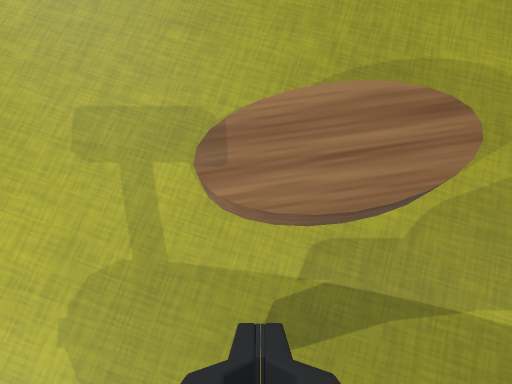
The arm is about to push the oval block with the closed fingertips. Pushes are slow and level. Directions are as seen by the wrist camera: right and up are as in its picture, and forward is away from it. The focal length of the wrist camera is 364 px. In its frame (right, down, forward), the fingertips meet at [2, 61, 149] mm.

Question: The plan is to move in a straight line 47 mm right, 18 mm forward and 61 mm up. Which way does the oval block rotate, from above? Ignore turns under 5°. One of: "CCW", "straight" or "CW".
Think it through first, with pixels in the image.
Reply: The push goes from [260, 341] to [363, 193].
In the image, it goes mostly up.
The center of mass is at [334, 154]. Projected to the push's height, it's at [332, 158].
The push's line passes right of the center of mass.
Pushing up, right of the center of mass, turns it counterclockwise.
Answer: CCW

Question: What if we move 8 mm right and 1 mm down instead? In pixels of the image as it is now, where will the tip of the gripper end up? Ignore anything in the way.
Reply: [280, 343]

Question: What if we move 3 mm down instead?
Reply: [260, 349]
